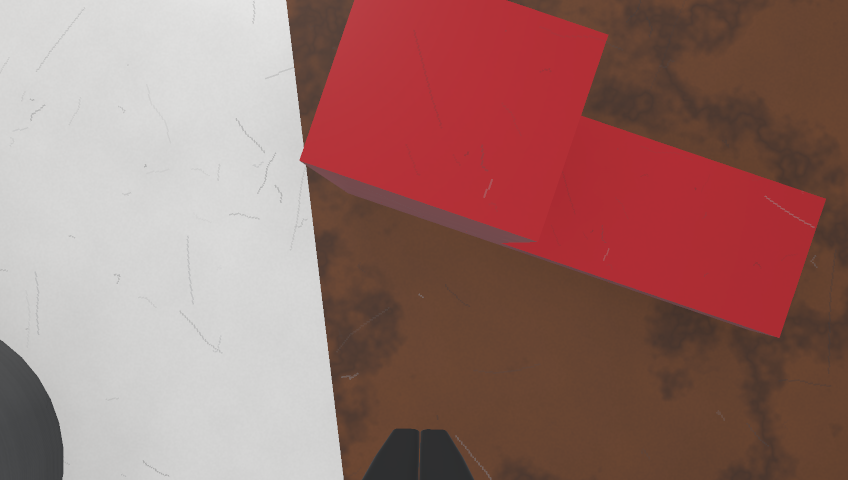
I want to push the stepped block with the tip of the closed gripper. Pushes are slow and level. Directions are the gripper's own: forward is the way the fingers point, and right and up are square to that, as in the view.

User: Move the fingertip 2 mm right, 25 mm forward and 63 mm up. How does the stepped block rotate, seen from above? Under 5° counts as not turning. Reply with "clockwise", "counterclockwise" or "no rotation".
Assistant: clockwise

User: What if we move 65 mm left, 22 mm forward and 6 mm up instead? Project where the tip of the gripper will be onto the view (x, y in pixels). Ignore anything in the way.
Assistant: (184, 358)

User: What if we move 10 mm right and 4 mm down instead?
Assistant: (460, 456)

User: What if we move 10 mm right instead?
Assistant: (462, 441)

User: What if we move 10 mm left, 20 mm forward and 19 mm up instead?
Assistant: (382, 327)
